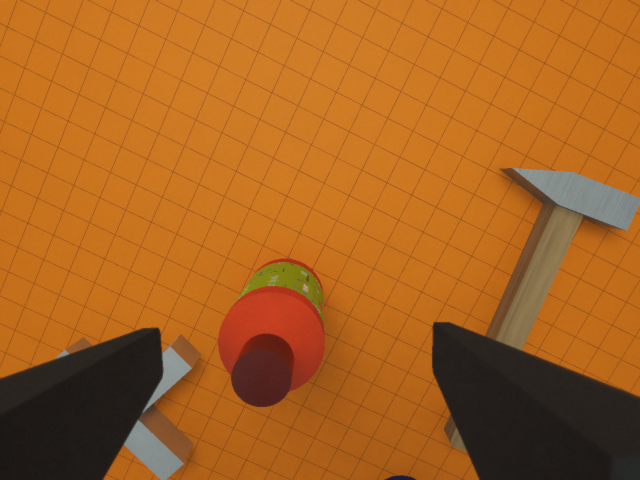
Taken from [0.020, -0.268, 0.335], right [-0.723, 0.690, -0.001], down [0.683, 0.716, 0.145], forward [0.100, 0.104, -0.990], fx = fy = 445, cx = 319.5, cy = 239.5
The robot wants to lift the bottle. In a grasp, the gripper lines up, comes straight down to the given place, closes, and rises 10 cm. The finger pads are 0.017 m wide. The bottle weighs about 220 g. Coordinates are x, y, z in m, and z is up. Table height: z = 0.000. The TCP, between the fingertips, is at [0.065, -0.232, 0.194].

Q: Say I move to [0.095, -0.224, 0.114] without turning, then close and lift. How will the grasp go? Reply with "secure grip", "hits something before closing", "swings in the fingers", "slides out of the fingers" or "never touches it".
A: secure grip

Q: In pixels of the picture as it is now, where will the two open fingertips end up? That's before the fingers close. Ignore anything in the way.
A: [188, 339] and [361, 335]

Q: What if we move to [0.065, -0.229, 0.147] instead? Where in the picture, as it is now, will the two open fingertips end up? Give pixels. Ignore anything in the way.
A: [204, 314] and [410, 310]

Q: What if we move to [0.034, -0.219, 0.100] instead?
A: [281, 261] and [448, 258]

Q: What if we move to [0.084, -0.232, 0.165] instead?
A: [154, 354] and [379, 350]

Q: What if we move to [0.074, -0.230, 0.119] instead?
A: [204, 308] and [384, 304]

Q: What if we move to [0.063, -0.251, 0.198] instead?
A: [119, 312] and [401, 306]

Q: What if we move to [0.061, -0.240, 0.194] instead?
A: [153, 327] and [426, 321]

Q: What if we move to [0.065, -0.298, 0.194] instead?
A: [12, 209] and [295, 203]
